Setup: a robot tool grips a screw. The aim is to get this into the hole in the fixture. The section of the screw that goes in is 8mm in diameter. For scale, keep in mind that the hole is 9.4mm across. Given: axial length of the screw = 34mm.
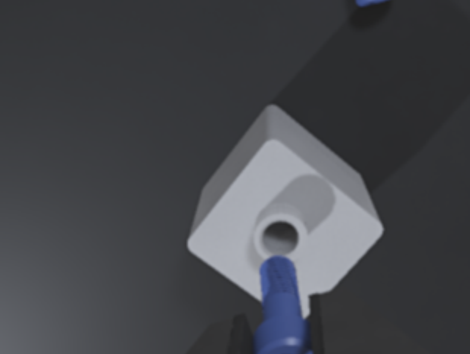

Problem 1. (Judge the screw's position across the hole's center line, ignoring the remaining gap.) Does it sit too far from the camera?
No.
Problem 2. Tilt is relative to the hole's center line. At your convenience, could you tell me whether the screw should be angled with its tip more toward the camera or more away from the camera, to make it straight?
Away
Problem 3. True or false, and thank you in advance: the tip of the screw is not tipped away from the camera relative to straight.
True
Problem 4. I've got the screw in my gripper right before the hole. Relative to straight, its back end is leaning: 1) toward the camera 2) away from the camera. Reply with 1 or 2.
2
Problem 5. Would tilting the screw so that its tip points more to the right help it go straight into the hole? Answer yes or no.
yes
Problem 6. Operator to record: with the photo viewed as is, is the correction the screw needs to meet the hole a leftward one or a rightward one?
Rightward
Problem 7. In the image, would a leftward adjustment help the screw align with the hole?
No
